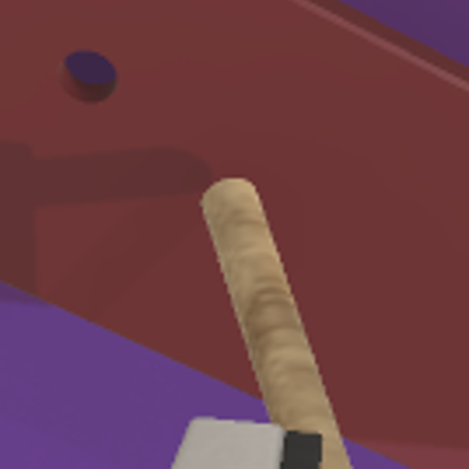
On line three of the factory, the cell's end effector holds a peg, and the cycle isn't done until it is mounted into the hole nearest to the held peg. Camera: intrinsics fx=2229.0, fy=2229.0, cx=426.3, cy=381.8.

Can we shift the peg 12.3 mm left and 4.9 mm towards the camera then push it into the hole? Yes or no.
No. Swing the peg's back end 21.5 degrees left and 6.9 degrees towards the camera, pivoting on its tip. Then make that move, and push it straight in.

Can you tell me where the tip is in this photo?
[229, 199]

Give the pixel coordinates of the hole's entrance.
[87, 77]

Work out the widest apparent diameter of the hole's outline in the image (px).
61 px

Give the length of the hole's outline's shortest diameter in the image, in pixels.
51 px

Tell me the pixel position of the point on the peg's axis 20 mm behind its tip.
[295, 397]

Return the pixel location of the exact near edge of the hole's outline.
[93, 51]

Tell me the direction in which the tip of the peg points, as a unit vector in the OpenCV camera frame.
[-0.28, -0.73, 0.62]

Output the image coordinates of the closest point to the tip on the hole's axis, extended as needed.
[80, 99]

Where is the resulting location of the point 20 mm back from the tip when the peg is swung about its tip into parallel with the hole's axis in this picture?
[196, 359]

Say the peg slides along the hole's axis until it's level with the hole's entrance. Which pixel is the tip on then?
[234, 175]

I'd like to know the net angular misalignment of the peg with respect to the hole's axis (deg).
22.5 degrees
